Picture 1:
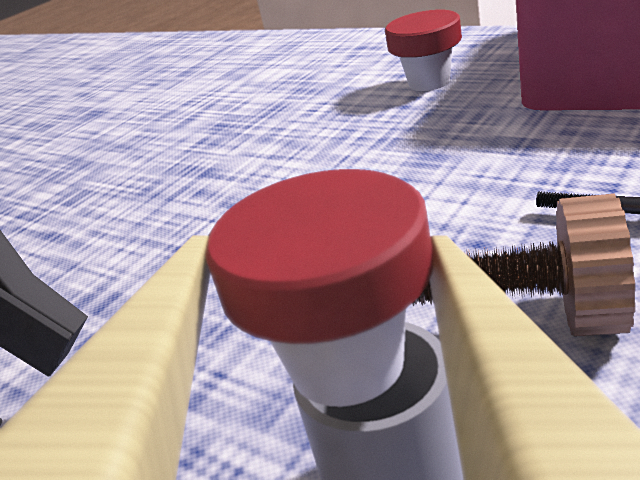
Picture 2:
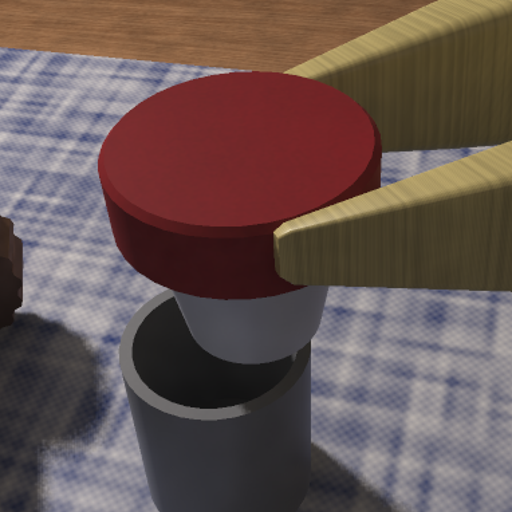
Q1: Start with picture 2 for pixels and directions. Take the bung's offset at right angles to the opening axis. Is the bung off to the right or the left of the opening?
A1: It's off to the right.
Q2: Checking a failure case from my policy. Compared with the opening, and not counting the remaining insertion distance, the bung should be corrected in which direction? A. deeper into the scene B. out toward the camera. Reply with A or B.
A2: A
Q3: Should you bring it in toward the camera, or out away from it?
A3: Out away from it
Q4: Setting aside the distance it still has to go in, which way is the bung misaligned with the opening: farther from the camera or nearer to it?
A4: Nearer
